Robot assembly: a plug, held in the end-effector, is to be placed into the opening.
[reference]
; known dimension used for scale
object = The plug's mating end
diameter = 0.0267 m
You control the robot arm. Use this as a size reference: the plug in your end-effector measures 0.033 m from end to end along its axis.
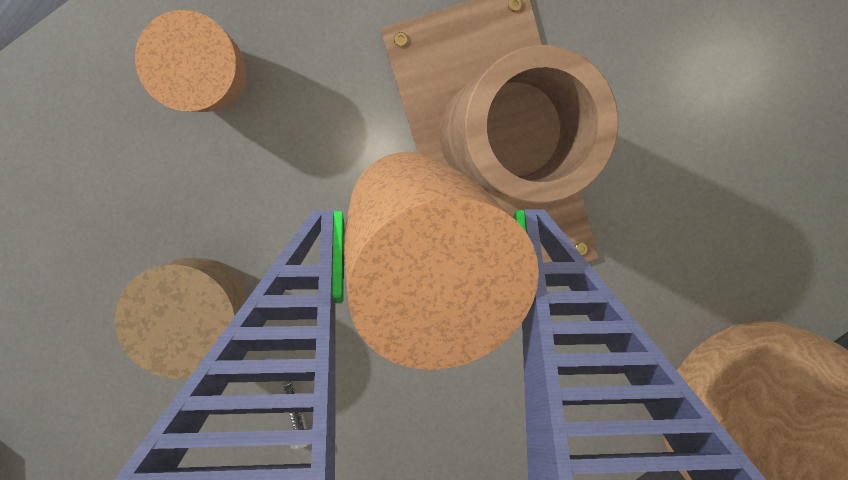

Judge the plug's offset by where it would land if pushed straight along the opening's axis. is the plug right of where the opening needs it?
no
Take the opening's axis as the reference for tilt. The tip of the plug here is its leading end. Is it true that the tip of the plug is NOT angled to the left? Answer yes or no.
no
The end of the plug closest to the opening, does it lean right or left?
It leans left.
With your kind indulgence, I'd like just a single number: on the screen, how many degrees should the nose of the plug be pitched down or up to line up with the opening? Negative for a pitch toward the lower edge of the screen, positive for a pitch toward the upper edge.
-18°
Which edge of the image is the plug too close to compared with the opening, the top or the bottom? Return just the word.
bottom
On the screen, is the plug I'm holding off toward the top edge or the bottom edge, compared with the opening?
bottom
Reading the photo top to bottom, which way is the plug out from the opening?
Toward the bottom
